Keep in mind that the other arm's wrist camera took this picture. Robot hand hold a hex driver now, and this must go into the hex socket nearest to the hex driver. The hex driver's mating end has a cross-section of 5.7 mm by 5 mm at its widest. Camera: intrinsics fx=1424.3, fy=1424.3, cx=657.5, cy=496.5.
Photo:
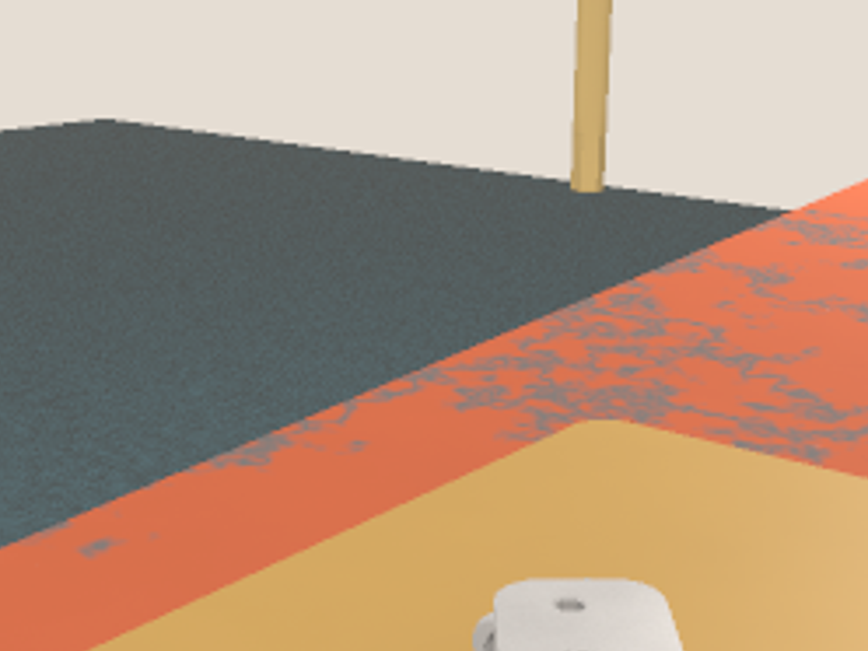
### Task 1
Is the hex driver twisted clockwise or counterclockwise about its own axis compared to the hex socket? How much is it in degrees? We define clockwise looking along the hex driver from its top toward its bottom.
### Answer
Hard to tell from this view: probably between 6 degrees clockwise and 43 degrees counterclockwise. A closer look or another angle would help.
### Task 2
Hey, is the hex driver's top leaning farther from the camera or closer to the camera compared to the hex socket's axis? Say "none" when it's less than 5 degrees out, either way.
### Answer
none
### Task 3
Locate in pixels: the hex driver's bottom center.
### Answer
[587, 190]
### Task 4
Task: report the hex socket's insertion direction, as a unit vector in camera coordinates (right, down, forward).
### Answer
[-0.06, 0.93, 0.36]
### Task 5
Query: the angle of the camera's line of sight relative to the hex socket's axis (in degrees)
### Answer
64 degrees
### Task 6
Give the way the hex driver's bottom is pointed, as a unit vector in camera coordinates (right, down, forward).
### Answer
[-0.06, 0.93, 0.36]
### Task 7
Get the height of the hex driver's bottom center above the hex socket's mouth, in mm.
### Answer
79 mm
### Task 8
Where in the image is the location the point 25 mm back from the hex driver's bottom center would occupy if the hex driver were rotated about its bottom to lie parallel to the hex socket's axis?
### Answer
[593, 39]
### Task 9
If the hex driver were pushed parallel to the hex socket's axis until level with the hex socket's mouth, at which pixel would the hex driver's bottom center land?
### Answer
[570, 603]
